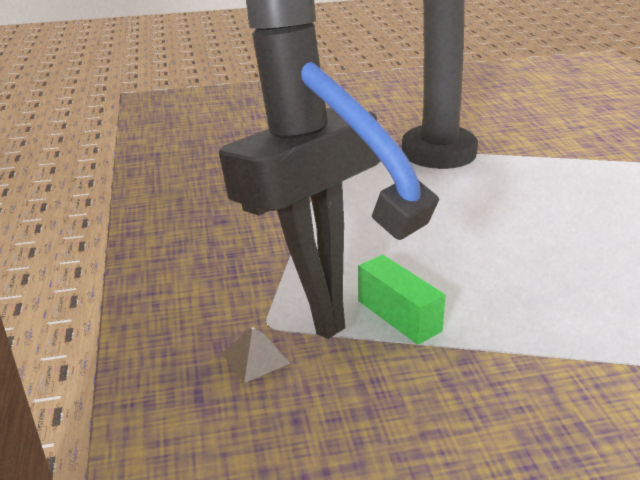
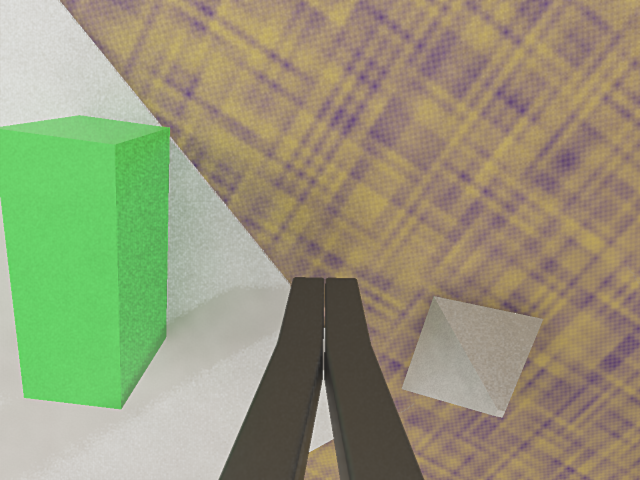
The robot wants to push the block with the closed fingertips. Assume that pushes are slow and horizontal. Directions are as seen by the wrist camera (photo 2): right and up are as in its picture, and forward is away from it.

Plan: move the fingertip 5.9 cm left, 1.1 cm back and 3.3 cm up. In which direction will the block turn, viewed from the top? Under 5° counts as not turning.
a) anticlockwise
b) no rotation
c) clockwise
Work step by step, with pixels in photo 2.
The push goes from (324, 296) to (118, 187).
In photo 2, it goes mostly left.
The center of mass is at (99, 257). Projected to the push's height, it's at (106, 251).
The push's line passes above the center of mass.
Pushing left, above the center of mass, turns it counterclockwise.
Answer: a

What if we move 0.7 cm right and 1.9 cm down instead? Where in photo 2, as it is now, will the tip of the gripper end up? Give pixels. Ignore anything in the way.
(346, 356)

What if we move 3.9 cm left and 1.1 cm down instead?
(197, 333)
